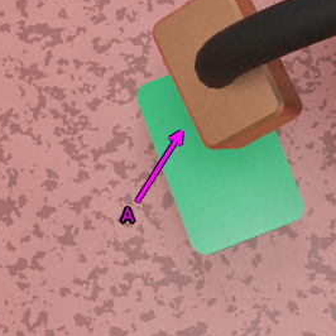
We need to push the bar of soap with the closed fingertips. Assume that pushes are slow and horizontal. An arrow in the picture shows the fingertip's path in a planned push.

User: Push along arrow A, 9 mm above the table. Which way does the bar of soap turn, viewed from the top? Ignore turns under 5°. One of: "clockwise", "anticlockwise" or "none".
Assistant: clockwise
